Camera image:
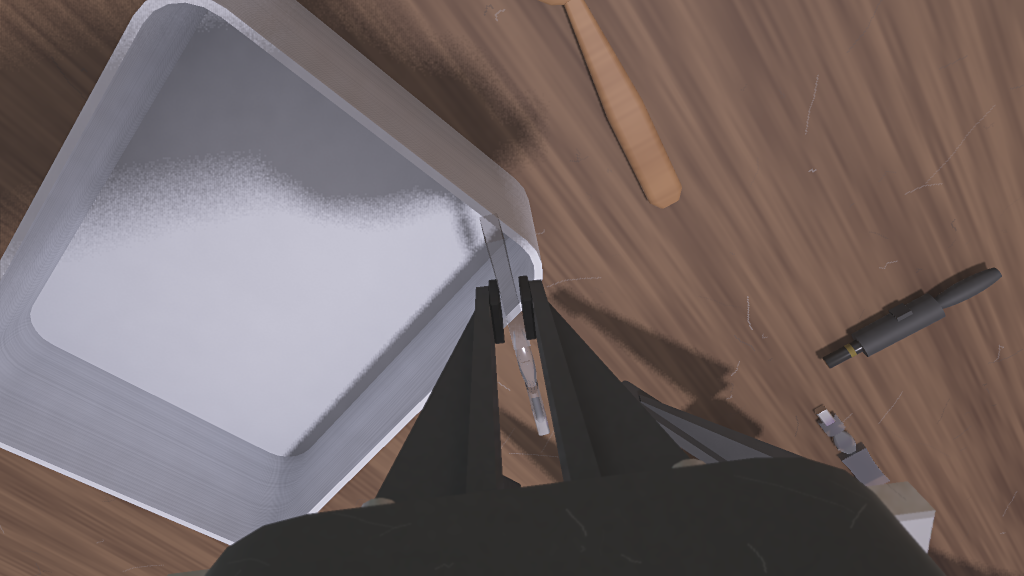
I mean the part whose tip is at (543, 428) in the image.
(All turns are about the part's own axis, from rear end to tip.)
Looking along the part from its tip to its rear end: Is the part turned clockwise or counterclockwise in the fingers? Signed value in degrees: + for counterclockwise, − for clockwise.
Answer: -4
